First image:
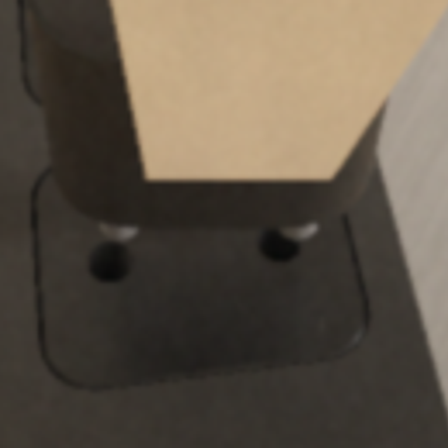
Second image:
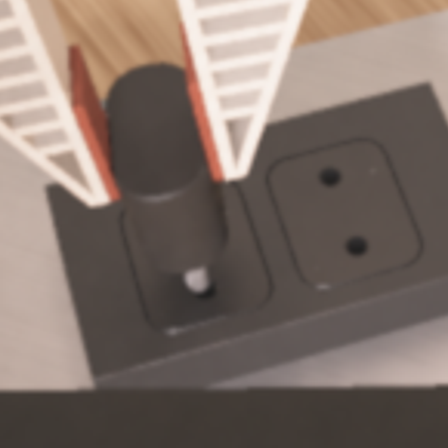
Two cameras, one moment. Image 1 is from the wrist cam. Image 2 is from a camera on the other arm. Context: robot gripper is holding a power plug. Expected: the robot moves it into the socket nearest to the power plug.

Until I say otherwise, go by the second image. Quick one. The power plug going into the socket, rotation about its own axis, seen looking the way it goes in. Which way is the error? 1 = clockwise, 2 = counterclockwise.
1

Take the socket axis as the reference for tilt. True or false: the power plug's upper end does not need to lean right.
false

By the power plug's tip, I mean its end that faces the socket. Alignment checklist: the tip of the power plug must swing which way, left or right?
left

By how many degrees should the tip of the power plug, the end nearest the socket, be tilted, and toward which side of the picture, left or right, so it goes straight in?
3° to the left

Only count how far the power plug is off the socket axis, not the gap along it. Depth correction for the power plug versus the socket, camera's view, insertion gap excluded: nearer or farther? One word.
farther

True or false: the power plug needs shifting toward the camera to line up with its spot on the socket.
False

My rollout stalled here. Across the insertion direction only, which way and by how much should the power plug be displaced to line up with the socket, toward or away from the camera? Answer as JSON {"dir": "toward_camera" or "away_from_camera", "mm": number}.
{"dir": "away_from_camera", "mm": 1.3}
